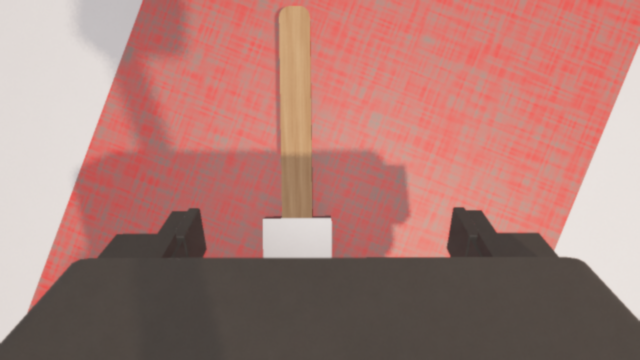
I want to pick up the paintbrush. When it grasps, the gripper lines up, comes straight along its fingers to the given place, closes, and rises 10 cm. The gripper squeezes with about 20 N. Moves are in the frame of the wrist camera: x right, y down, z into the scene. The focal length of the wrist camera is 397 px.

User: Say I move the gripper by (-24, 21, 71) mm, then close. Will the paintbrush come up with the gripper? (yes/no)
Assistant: yes
